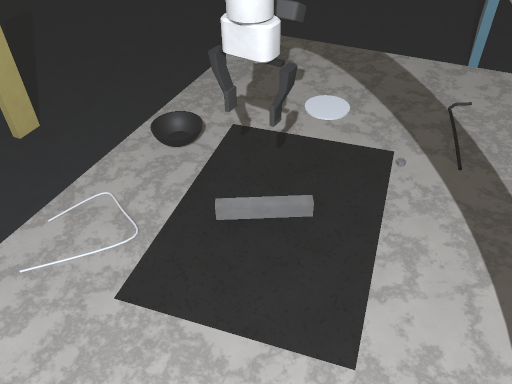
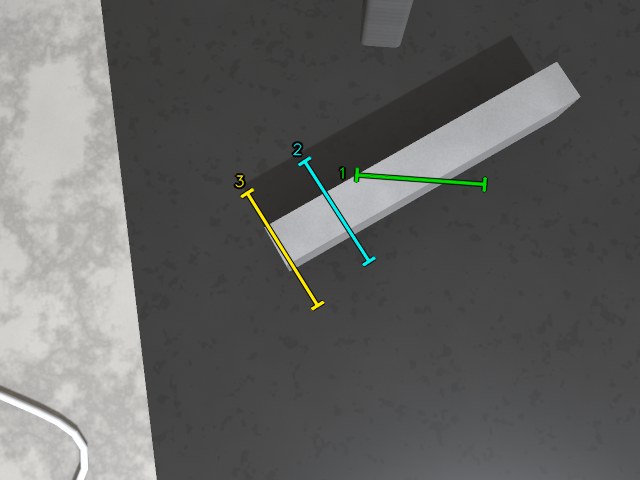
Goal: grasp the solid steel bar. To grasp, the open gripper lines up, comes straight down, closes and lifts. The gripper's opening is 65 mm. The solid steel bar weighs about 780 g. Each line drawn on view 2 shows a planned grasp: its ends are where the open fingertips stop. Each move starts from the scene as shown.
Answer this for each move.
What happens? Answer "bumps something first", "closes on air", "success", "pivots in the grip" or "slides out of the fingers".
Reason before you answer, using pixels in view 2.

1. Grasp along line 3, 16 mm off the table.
Open fingertips: (247, 193) and (317, 305)
Way in: clear.
The fingers overlap it by 14 mm from their tips.
Width at the pads: 20 mm
Once gripped, the pads press on it head-on.
Weight: about 780 g
Center of mass: (419, 169), 77 mm horizontally from the middle of where it's gripped
That's more twist than the pads can resist.
Answer: pivots in the grip

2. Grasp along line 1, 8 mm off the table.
Open fingertips: (356, 174) and (484, 184)
Way in: a finger hits the solid steel bar at (345, 181).
Answer: bumps something first
